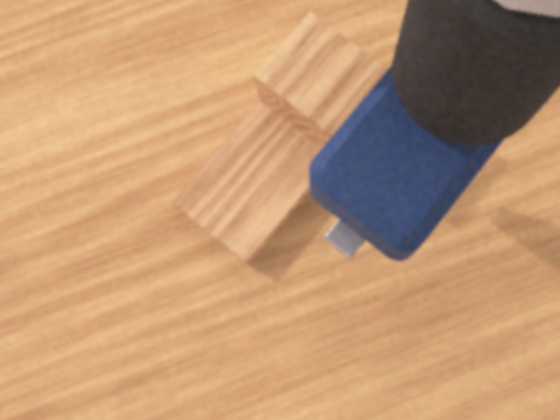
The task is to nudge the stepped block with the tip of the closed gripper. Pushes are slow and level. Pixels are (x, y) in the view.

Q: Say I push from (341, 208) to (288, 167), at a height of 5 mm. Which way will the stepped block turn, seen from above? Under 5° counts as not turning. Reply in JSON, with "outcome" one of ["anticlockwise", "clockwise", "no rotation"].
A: {"outcome": "clockwise"}
